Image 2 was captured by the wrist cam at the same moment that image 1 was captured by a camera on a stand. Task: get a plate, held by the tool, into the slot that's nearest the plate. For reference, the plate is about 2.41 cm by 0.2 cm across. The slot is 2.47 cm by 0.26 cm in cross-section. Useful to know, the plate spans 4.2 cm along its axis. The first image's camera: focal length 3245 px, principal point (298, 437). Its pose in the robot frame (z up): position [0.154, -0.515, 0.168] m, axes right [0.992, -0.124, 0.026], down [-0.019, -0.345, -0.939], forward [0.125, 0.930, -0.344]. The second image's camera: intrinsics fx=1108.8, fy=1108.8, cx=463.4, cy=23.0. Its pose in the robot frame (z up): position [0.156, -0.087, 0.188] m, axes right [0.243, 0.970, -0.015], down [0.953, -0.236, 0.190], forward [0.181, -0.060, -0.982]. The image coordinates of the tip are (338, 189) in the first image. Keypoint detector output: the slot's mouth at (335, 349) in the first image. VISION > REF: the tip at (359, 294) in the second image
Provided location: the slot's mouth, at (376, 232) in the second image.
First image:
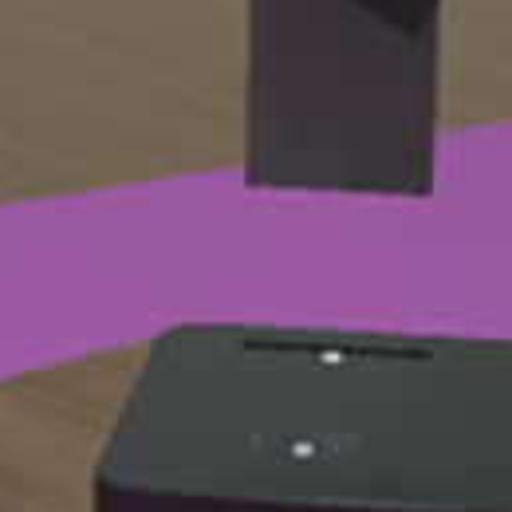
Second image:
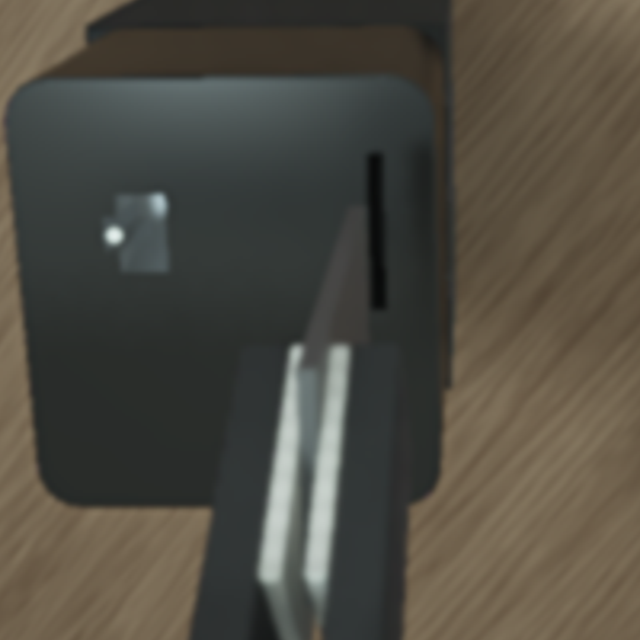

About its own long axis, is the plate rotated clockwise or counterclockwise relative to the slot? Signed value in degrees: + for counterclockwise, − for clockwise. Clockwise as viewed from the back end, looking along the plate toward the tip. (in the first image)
0
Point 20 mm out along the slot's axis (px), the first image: (339, 202)
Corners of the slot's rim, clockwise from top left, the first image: (242, 341), (430, 352), (428, 358), (240, 347)
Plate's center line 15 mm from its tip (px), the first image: (342, 75)
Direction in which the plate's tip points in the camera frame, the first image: [-0.03, 0.94, 0.34]
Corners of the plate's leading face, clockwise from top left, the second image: (348, 205), (365, 205), (370, 380), (355, 380)
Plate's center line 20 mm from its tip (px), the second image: (340, 372)
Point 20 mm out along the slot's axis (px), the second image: (362, 290)
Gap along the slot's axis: 21.7 mm
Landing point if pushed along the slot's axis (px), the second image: (375, 231)
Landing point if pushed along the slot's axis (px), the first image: (333, 350)
